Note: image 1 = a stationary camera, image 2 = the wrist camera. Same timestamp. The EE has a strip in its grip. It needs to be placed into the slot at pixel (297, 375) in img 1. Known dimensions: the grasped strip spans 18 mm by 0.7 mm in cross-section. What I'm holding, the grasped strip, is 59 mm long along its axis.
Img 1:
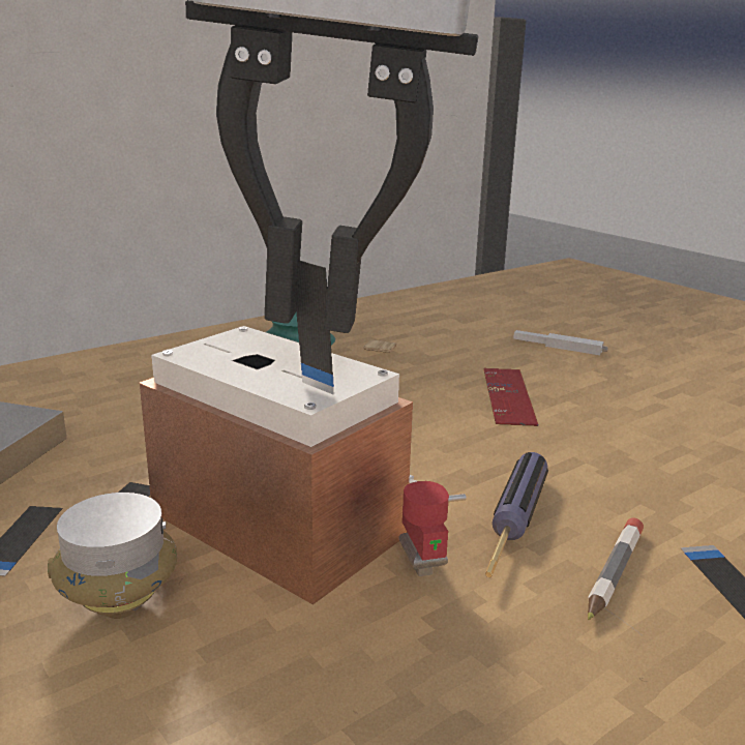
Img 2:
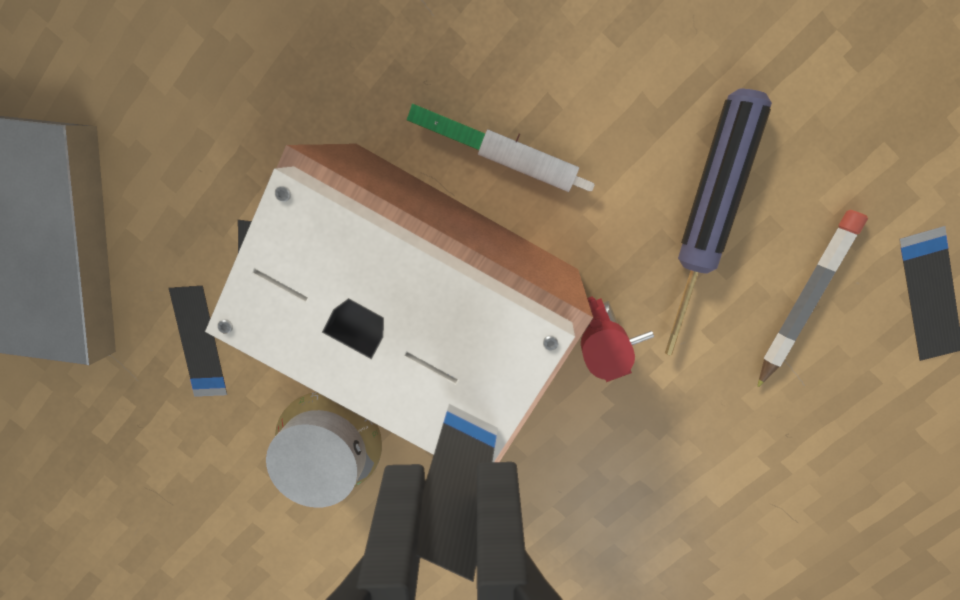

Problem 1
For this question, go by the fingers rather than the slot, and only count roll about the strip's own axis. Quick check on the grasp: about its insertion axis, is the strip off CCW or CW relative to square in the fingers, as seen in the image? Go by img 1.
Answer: CW

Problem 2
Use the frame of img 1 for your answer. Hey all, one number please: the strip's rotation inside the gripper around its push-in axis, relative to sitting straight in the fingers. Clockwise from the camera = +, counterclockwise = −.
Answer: 28°

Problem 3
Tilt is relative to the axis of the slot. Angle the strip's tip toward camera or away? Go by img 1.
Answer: toward

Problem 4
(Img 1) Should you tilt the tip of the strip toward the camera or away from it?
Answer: toward

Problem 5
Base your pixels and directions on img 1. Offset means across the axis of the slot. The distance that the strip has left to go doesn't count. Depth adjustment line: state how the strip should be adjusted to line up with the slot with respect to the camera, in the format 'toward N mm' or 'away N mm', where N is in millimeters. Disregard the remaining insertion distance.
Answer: away 19 mm

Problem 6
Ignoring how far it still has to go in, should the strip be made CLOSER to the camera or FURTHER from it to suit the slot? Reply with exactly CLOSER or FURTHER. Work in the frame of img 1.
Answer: FURTHER

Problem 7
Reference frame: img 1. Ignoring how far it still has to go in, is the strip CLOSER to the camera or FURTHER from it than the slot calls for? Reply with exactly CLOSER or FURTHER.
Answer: CLOSER

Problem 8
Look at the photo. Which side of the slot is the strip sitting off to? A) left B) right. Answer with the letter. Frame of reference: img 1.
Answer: B

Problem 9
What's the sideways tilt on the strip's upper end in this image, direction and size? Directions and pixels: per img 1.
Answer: Left, 4°

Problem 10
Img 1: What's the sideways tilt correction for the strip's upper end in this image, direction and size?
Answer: Right, 4°

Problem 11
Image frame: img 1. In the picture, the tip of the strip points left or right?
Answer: right
